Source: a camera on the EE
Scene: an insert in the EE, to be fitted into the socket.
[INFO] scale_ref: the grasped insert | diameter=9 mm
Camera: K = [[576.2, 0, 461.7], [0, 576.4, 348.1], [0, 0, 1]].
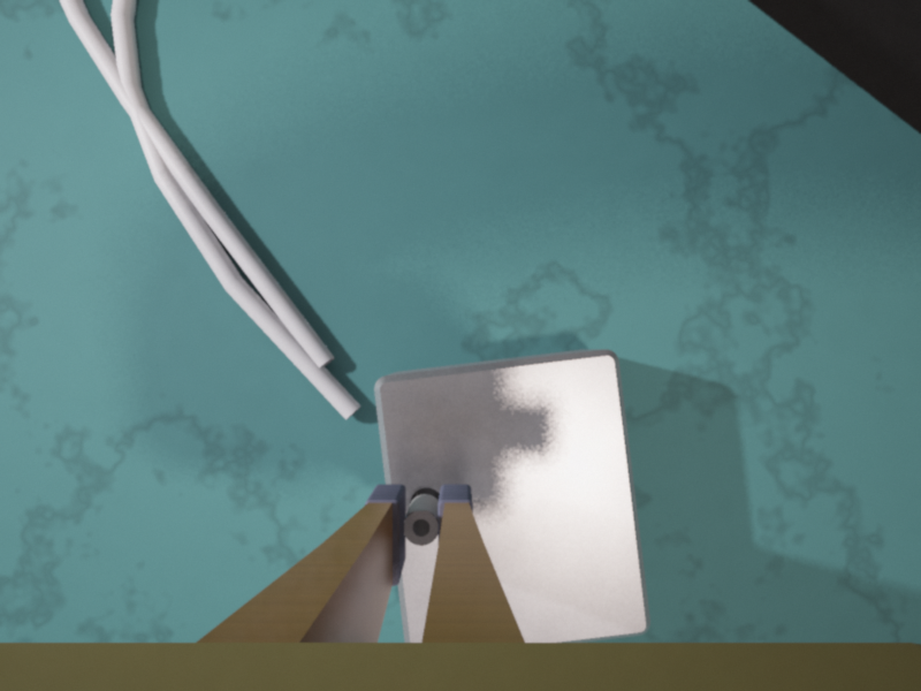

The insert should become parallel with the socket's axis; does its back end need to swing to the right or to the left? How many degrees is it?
0°
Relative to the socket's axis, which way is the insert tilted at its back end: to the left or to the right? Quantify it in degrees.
0°
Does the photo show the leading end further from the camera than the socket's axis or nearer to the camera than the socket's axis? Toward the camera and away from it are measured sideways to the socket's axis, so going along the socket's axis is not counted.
nearer
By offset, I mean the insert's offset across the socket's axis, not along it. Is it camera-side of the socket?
Yes.
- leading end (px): (425, 510)
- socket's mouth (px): (426, 505)
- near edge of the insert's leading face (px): (428, 494)
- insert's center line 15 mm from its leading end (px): (421, 527)
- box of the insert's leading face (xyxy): [408, 494, 441, 527]
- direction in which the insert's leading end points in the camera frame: [0.00, 0.00, 1.00]
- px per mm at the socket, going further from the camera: 3.5
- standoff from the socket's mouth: 8.3 mm
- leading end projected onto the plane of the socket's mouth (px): (427, 502)
